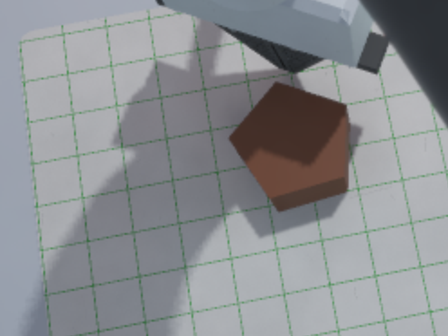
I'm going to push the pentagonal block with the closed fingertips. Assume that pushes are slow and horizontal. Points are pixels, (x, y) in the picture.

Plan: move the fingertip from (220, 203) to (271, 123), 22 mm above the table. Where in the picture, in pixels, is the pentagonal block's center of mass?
(296, 148)

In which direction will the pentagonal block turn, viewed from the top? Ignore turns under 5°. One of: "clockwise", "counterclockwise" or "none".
clockwise
